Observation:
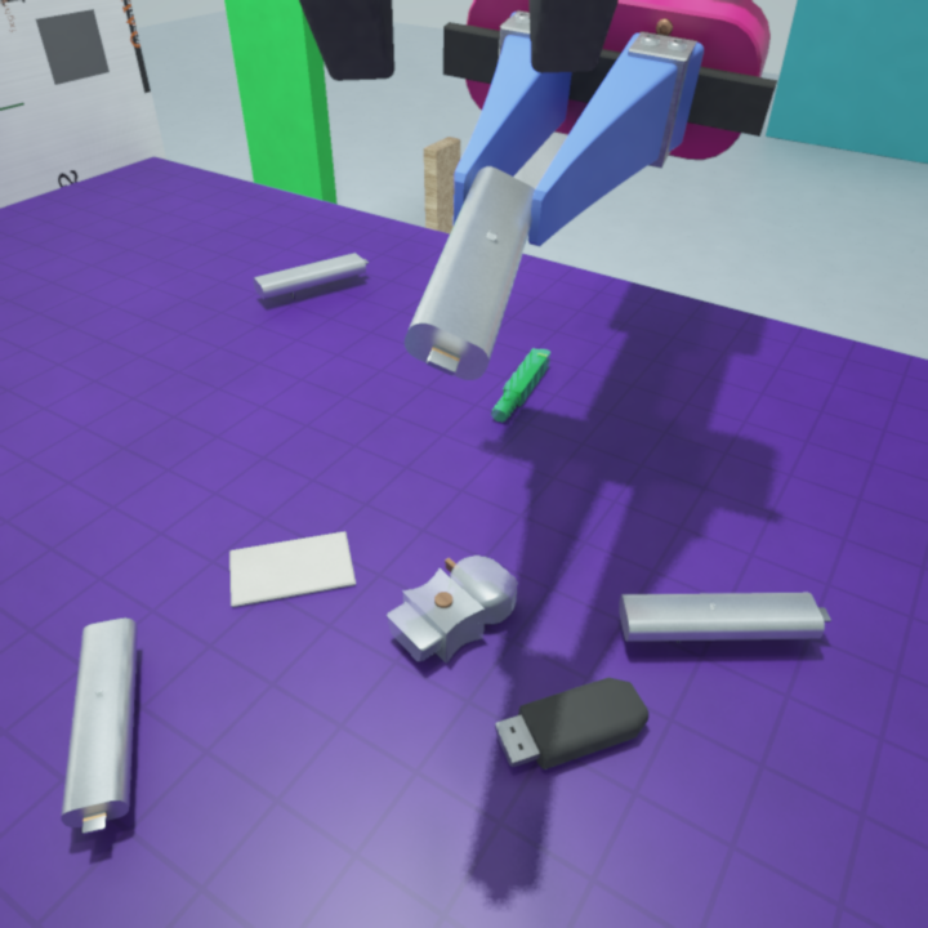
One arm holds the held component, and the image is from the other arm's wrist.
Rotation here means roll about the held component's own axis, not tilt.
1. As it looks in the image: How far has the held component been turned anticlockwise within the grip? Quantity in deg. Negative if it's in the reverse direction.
-20
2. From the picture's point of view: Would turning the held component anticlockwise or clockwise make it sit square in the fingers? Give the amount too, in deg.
20° anticlockwise
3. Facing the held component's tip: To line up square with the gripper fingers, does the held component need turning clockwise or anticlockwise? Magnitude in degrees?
20° anticlockwise
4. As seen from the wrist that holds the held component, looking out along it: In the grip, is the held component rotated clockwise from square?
No
